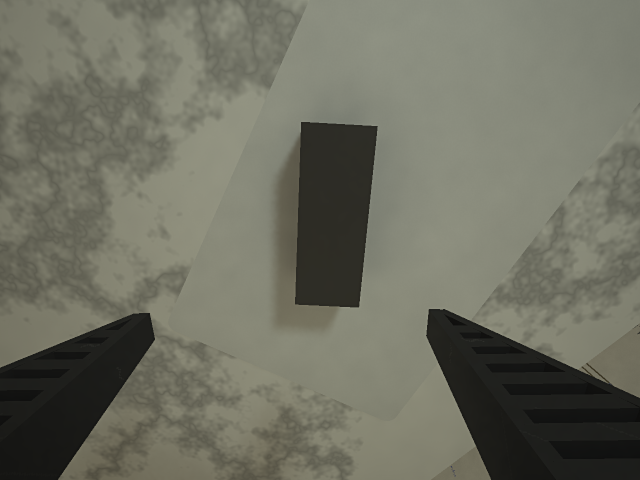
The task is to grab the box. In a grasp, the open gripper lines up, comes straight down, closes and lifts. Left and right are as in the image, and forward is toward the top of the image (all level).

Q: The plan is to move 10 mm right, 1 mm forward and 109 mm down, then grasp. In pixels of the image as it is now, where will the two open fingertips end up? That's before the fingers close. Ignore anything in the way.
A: (256, 224) and (389, 222)

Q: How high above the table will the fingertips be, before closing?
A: 21 mm

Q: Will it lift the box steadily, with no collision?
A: Yes.

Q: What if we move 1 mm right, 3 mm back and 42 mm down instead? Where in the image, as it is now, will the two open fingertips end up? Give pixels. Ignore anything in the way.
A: (205, 275) and (397, 273)

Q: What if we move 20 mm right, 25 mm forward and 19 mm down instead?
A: (229, 228) and (477, 224)

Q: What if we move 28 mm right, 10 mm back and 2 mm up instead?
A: (247, 359) and (518, 356)

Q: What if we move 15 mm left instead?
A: (103, 326) and (377, 322)
